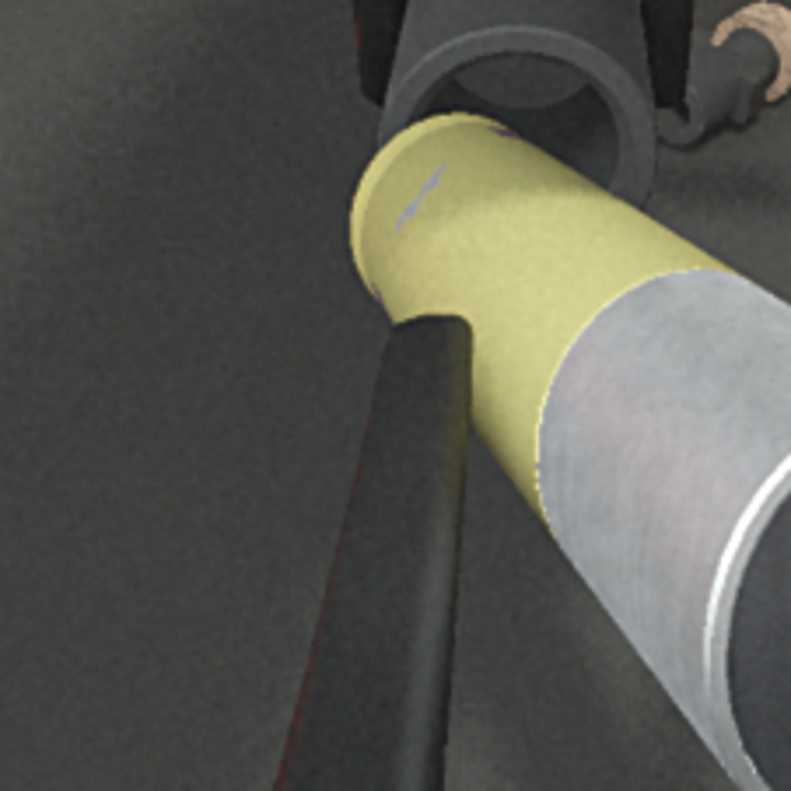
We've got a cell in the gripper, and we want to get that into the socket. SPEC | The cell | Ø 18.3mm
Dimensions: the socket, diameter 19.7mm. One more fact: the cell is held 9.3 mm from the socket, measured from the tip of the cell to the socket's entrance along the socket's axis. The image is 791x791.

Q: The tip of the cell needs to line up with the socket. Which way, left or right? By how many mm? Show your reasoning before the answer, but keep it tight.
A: Tip at [450, 216], socket at [518, 156]
Gap along the axis ≈ 9.3 mm
Pushed straight in, it lands at [457, 158]
Its miss has a component of 60.7 px left
Scale that way ≈ 10.37 px/mm
Offset = 60.7 / 10.37 = 5.9 mm
Final answer: 5.9 mm right
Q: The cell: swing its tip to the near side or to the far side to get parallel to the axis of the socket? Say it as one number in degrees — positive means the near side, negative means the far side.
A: +21
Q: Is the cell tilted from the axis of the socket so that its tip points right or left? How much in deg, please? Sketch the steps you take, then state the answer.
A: Tip at [450, 216]
50 mm back along its center line: [724, 469]
If it were straight, that would be at [381, 788]
The difference has a component of 318.1 px right
At about 18.56 px/mm, that's 318.1 / 18.56 = 17.1 mm
Its tail end leans asin(17.1 / 50) = 20° that way, so its tip points left
Final answer: 20 degrees left
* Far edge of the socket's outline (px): [510, 244]
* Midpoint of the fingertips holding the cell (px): [675, 348]
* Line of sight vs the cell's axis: 24 degrees
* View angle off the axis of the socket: 33 degrees
